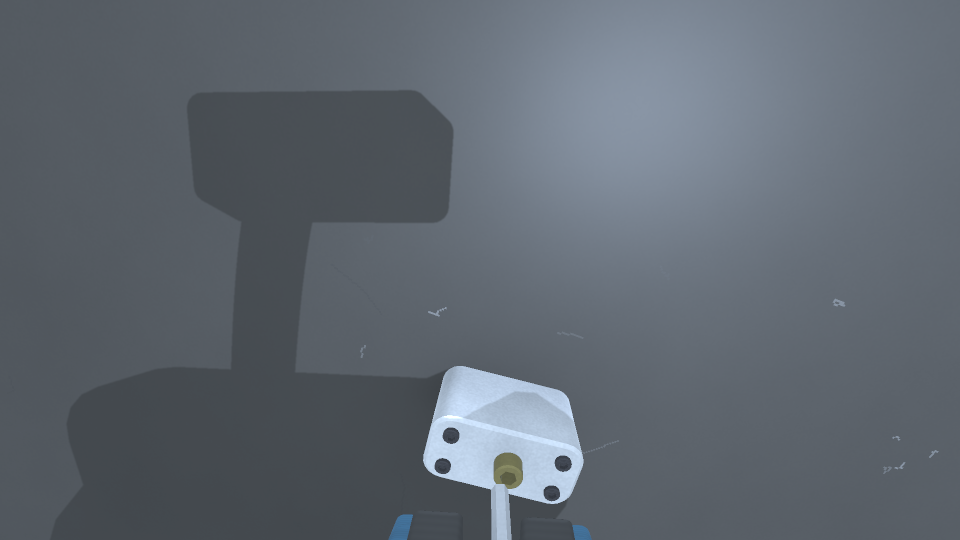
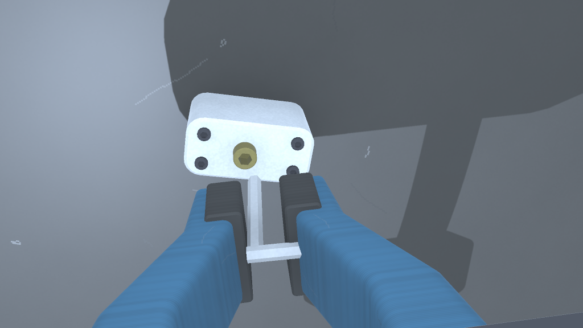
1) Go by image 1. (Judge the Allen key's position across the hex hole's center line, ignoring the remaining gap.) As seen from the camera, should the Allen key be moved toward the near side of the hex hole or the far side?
far
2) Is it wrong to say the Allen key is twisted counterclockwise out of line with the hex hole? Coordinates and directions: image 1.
No
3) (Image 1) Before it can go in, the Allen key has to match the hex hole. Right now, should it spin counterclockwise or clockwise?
clockwise
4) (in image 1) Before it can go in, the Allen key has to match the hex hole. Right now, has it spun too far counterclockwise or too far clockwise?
counterclockwise
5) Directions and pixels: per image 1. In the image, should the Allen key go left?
No
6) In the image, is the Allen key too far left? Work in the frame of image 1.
Yes
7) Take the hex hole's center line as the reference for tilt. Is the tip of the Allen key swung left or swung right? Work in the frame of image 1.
It's swung left.
